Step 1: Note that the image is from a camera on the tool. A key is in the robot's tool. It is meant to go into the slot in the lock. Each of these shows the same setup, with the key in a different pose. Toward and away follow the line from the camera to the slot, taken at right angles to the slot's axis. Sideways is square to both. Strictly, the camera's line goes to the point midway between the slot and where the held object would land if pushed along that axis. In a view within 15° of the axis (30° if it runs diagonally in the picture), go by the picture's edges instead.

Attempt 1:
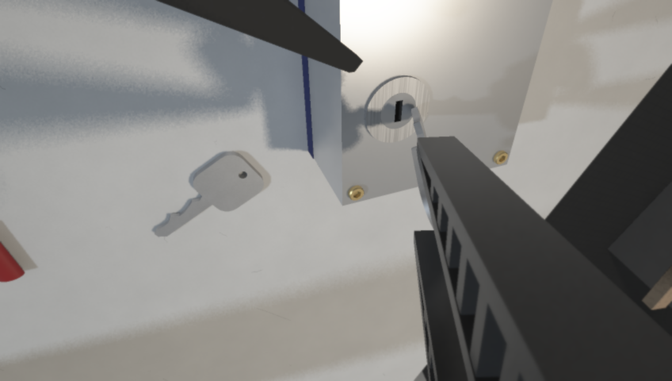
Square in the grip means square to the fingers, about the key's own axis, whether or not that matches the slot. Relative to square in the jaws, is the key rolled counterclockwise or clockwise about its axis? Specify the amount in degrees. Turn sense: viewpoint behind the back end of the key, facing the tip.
counterclockwise, 22°

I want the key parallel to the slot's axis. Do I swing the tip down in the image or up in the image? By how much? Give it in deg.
down, 19°
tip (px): (415, 110)

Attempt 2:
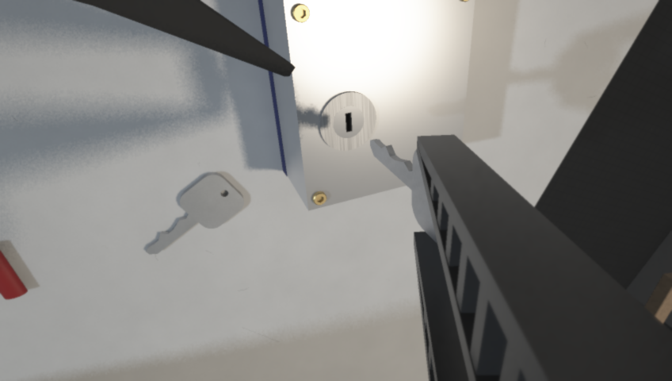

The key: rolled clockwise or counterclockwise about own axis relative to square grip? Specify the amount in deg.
0°

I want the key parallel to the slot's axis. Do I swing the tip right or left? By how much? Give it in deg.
0°
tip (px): (373, 142)

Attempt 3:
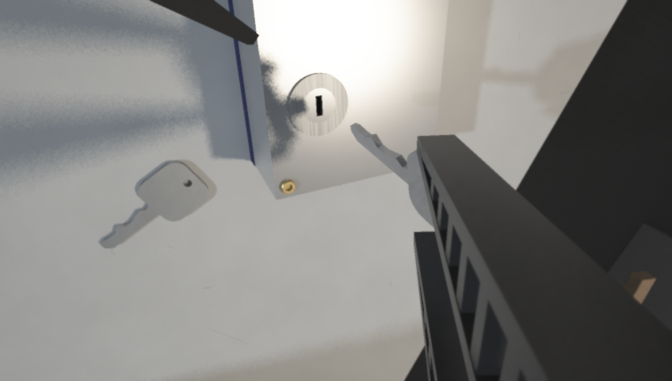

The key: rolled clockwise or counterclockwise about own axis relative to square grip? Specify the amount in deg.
counterclockwise, 14°

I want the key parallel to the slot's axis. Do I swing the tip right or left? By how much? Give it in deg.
right, 10°
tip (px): (353, 126)

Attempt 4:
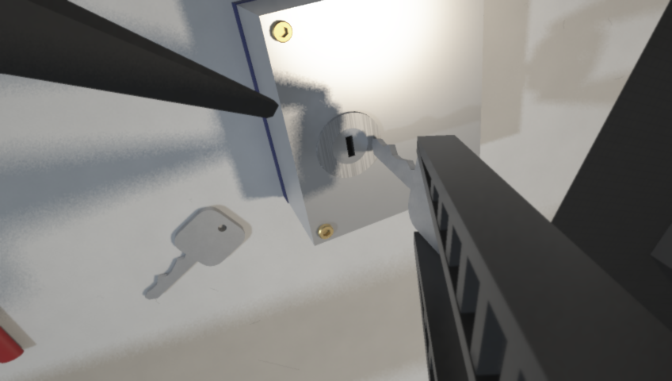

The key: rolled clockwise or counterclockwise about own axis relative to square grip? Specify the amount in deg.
clockwise, 10°

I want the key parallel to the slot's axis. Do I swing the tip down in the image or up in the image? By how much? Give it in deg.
down, 2°
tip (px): (375, 141)
